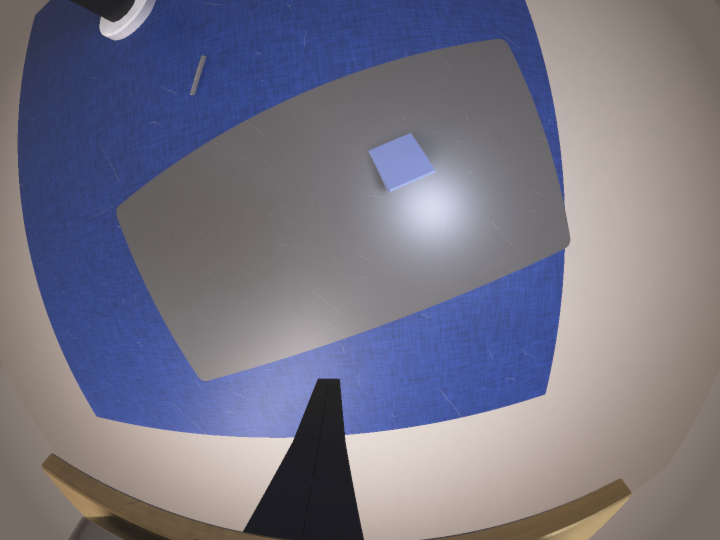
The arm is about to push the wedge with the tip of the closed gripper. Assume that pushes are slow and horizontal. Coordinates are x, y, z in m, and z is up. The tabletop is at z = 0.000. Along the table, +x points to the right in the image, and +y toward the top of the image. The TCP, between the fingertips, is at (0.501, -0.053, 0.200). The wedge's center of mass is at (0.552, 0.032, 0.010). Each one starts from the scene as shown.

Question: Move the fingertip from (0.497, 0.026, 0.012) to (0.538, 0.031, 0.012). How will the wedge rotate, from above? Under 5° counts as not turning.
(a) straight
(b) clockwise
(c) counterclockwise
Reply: a

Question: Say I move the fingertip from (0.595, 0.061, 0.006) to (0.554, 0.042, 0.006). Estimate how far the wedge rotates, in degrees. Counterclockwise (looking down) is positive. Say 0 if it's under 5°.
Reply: 18

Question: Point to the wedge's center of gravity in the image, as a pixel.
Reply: (403, 166)

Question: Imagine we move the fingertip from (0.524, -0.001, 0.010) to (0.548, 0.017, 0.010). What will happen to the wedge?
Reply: It slides, and turns counterclockwise by about 20° (seen from above).

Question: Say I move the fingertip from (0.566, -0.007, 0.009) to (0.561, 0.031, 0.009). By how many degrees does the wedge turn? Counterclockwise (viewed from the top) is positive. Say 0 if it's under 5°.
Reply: 13

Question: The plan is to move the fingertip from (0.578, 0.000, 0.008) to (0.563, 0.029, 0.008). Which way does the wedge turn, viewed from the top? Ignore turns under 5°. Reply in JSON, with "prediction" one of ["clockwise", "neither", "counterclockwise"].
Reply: {"prediction": "counterclockwise"}

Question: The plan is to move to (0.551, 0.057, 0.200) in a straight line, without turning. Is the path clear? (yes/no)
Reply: yes

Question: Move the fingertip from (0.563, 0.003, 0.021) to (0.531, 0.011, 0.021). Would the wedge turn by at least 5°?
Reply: Yes

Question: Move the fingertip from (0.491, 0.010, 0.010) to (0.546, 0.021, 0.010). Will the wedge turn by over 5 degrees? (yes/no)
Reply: yes

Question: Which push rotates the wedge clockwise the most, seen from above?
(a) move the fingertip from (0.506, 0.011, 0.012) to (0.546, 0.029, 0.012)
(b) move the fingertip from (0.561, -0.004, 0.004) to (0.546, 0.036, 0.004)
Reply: (b)
